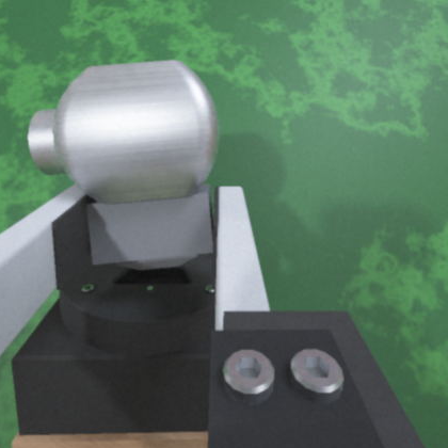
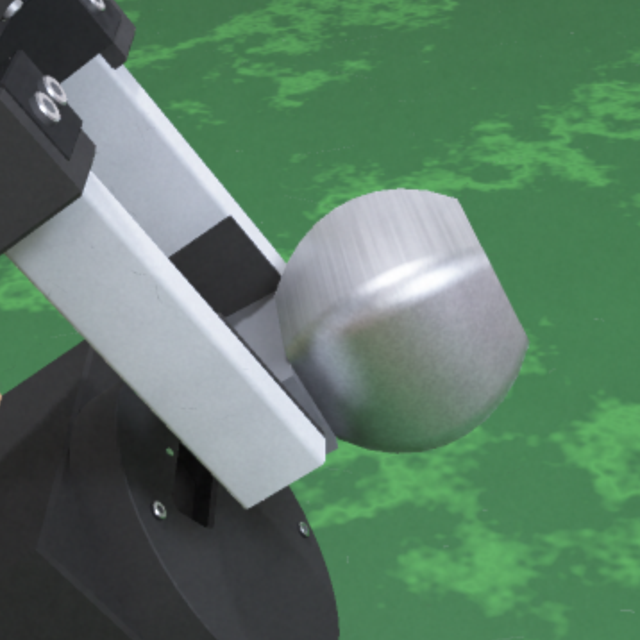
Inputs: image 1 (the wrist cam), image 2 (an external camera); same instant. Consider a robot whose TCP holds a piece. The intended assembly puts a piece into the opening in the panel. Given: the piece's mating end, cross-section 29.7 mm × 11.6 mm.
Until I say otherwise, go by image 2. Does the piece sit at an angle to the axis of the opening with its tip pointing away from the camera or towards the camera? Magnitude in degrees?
Towards, 9°
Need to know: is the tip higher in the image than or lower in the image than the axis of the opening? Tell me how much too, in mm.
Higher, 11.3 mm
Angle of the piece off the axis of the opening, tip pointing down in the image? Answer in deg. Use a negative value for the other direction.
-4
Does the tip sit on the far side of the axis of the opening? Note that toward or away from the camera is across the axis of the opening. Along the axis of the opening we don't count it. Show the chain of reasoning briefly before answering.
Image 2: tip at (199, 421), opening at (196, 481)
Image 1: tip at (160, 264), opening at (155, 274)
Let g be the gap along the axis, d the offset away from image 2's camera, and s the offset downward in image 2
s ≈ -11.3 mm
In image 2 it looks 7.4 mm out along the axis: 0.91 g + 0.41 d + 0.01 s = 7.4
In image 1 it looks 2.1 mm across the axis (right is positive): -0.79 d + 0.62 s = 2.1
Solving: g = 13.4 mm, d = -11.5 mm
=> No
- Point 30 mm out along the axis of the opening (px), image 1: (154, 208)
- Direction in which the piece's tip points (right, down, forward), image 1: [0.09, 0.99, 0.05]
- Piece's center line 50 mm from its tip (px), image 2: (398, 318)
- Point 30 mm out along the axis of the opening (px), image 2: (299, 418)
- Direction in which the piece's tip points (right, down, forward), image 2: [-0.88, 0.44, 0.19]
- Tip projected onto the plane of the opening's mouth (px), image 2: (153, 450)
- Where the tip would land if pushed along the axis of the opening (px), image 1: (161, 296)
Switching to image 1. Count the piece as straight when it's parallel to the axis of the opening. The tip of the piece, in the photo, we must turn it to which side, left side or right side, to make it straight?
left
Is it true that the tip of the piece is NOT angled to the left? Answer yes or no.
yes
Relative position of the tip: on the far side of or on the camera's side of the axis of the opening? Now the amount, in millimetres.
Camera's side, 16.0 mm
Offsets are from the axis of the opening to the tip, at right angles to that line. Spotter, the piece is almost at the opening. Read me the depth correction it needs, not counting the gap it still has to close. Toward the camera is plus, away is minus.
-16.0 mm
